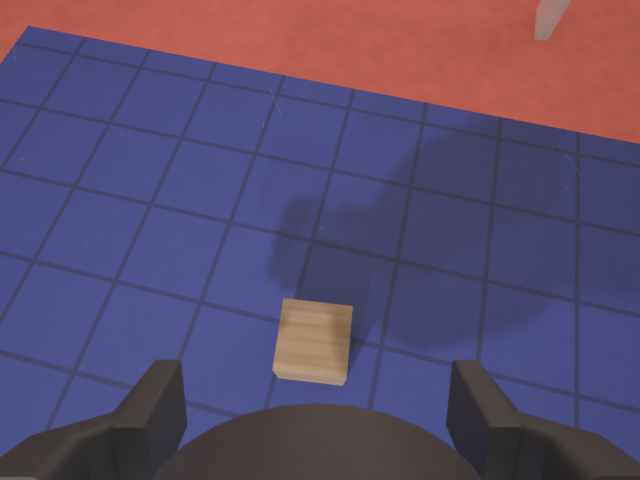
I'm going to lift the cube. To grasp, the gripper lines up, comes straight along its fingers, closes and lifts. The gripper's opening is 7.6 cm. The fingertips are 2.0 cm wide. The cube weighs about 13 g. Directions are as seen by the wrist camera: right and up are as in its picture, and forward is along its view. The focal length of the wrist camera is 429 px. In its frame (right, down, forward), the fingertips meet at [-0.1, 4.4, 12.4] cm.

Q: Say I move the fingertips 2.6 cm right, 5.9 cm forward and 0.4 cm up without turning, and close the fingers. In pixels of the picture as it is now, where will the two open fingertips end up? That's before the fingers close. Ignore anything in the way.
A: [290, 334] and [469, 334]

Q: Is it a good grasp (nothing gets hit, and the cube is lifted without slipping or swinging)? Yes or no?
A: No

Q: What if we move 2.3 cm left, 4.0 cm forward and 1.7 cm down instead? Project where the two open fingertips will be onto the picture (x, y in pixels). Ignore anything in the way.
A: [159, 400] and [357, 400]
